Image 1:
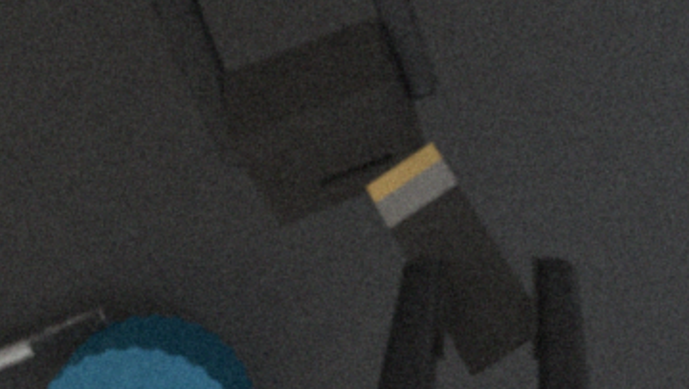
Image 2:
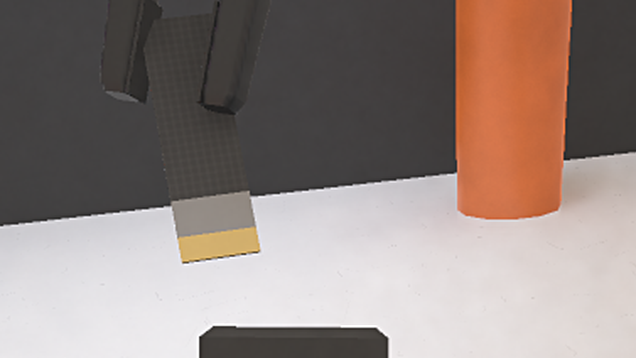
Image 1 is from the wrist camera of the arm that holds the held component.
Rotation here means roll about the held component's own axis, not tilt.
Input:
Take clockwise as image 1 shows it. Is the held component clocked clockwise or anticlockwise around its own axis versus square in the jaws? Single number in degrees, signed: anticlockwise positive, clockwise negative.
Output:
23

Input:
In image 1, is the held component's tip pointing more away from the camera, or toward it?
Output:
away
